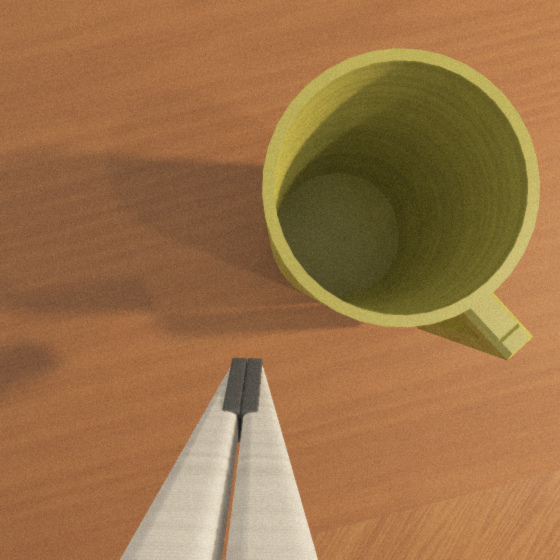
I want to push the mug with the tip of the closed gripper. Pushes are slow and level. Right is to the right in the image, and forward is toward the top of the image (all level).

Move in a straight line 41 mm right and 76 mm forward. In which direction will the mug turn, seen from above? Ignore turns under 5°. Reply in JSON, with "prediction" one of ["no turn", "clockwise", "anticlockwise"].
{"prediction": "clockwise"}
